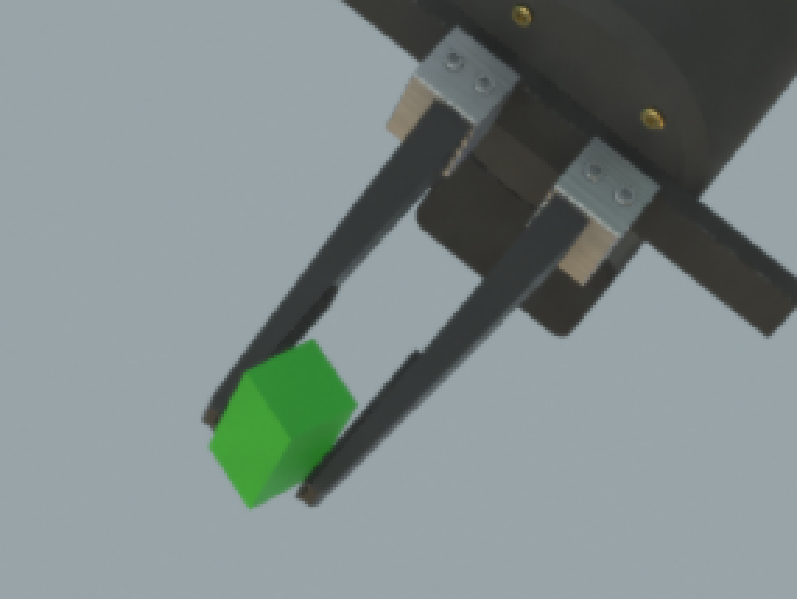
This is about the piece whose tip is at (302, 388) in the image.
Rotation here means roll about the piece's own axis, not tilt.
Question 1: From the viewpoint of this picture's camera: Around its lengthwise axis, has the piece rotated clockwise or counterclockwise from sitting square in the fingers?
Clockwise
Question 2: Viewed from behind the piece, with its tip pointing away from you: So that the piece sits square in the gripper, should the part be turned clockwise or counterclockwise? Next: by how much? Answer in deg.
19.7 degrees clockwise
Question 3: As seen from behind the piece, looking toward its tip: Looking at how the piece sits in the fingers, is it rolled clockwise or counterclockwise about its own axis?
Counterclockwise
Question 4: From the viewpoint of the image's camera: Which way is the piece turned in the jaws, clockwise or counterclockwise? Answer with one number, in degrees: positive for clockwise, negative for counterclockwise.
19.7
